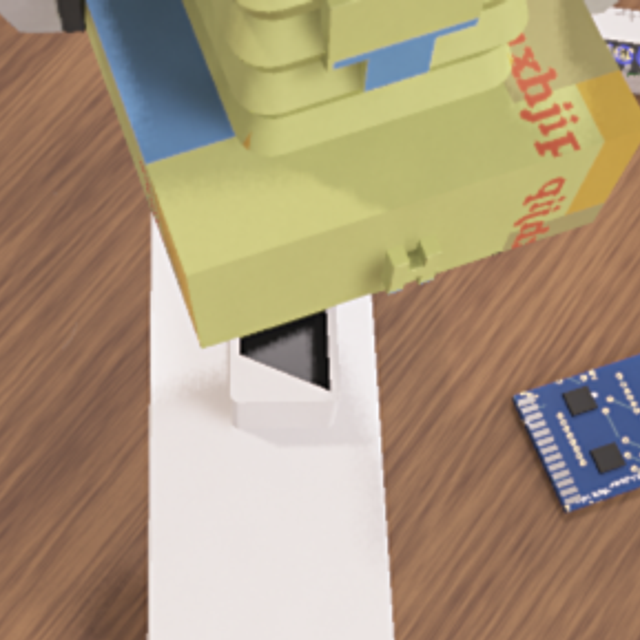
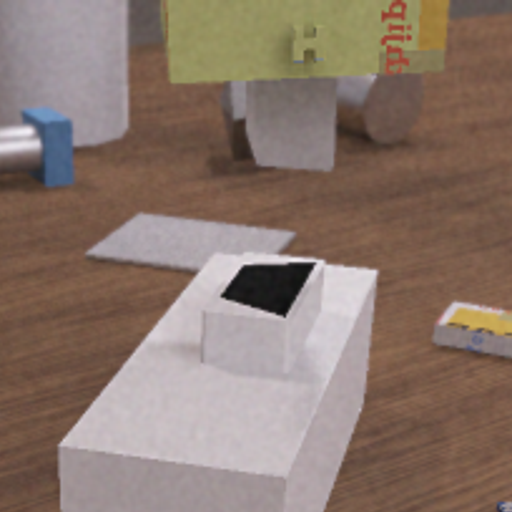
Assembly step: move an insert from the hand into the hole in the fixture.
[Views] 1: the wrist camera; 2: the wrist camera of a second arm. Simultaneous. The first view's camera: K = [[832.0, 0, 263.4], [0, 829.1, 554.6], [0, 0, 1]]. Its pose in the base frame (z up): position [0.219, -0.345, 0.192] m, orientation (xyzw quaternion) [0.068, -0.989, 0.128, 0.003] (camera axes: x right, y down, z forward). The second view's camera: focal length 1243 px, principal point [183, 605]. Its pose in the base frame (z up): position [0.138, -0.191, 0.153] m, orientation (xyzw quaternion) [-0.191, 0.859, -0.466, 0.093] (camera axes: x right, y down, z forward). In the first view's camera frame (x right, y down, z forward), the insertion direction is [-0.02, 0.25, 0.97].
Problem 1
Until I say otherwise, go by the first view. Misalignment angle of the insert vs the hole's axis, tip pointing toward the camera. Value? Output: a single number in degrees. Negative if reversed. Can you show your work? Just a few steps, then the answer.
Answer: If it were straight, the insert would be seen about 39° from end-on
It's seen about 37° from end-on
Its top leans 39 - 37 = 2° toward the camera, so its tip points away from the camera
Answer: -2

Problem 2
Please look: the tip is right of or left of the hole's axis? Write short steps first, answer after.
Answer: Tip at [303, 179], hole at [282, 297]
Gap along the axis ≈ 25.8 mm
Pushed straight in, it lands at [293, 285]
Its miss has a component of 9.6 px right
Scale that way ≈ 6.0 px/mm
Offset = 9.6 / 6.0 = 1.6 mm
Answer: right

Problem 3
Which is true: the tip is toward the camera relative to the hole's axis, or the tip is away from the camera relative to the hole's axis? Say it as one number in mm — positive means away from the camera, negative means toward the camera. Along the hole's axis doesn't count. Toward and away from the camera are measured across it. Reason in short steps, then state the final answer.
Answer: The first view: tip at [303, 179], hole at [282, 297]
The second view: tip at [286, 149], hole at [266, 284]
Let g be the gap along the axis, d the offset away from the first view's camera, and s the offset to the right in the first view
s ≈ 1.6 mm
In the first view it looks 15.7 mm out along the axis: 0.53 g + 0.85 d - 0.01 s = 15.7
In the second view it looks 25.0 mm out along the axis: 0.95 g + 0.31 d - 0.1 s = 25.0
Solving: g = 25.7 mm, d = 2.5 mm
Answer: 2.5

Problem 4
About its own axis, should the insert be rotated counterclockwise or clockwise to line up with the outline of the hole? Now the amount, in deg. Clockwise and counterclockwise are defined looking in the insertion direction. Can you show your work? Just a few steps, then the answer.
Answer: Across its tip, its midline runs from [259, 193] to [348, 165]
Matched to the hole, that would run from [256, 181] to [351, 177]
So it's rolled about 18° counterclockwise
Answer: 18 degrees clockwise
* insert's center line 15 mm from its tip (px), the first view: [307, 96]
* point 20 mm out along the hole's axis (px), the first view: [288, 220]
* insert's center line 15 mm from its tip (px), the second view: [287, 66]
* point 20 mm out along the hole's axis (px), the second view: [272, 182]
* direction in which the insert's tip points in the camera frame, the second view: [0.03, 0.82, 0.57]
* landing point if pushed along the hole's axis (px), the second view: [277, 281]
